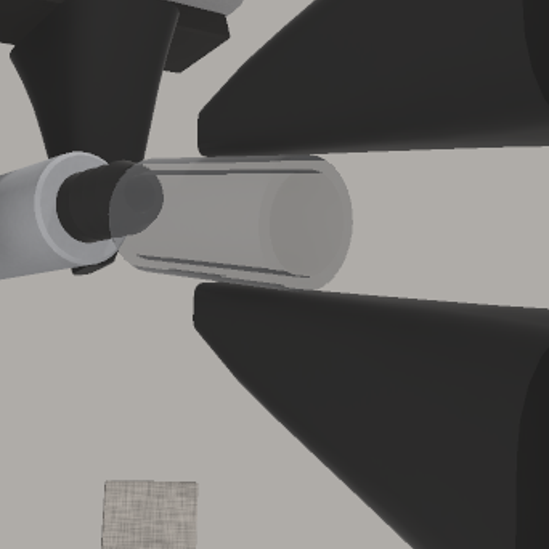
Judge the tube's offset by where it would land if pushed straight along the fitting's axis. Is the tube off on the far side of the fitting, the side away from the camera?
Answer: No
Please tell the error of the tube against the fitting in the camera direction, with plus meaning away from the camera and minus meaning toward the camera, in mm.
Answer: -7 mm
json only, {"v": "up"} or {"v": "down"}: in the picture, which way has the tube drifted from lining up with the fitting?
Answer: {"v": "down"}
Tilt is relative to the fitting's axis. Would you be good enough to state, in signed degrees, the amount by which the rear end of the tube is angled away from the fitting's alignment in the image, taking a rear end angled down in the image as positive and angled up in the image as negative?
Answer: +9°
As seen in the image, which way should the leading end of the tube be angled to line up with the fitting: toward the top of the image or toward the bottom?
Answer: bottom
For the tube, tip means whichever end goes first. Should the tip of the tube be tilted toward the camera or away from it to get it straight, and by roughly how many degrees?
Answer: Toward the camera, 3°
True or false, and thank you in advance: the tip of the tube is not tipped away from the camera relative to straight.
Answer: False
